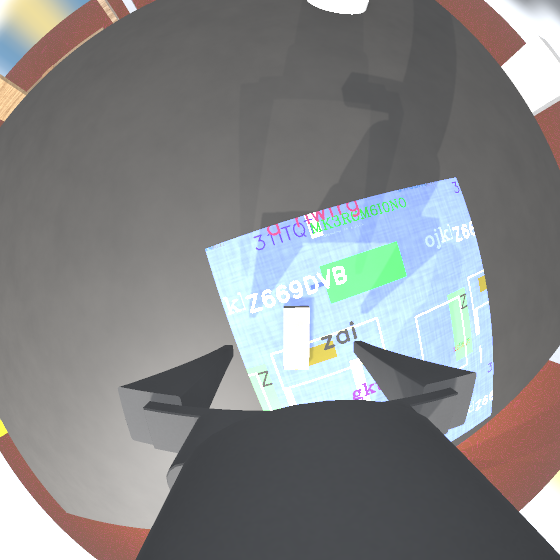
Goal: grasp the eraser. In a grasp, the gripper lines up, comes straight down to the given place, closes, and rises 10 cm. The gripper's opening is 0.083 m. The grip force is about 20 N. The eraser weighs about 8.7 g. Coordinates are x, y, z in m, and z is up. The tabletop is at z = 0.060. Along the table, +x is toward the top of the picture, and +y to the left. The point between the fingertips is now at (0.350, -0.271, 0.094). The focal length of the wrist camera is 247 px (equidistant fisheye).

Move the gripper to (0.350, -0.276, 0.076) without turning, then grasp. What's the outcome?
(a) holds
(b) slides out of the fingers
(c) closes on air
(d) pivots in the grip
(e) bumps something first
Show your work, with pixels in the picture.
Open fingertips: (244, 343) and (353, 339)
Their height above the table: 0.016 m
Way in: clear.
Between the pads: nothing. They close 0.005 m short of it.
Answer: c
